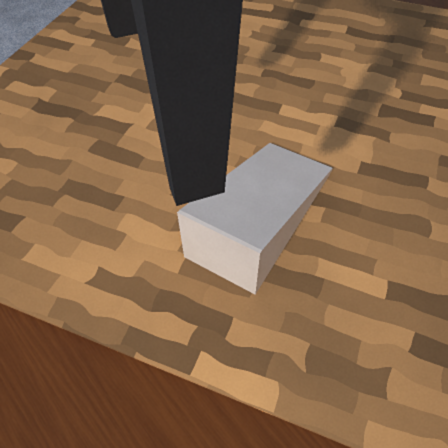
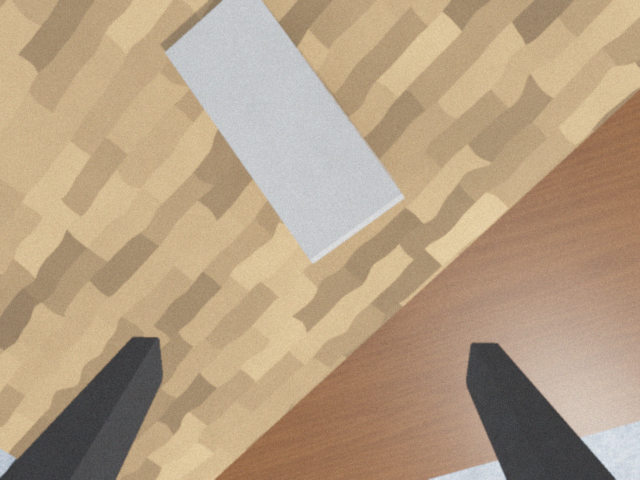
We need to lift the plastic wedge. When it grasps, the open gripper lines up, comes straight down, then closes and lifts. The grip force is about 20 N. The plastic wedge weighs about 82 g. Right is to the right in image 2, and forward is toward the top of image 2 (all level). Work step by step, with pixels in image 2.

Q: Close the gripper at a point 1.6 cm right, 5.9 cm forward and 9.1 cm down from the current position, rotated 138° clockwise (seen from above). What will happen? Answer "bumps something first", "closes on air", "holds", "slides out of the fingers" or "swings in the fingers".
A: Open fingertips: (279, 172) and (439, 32)
Their height above the table: 1.3 cm
Way in: a finger hits the plastic wedge at (275, 199).
Answer: bumps something first
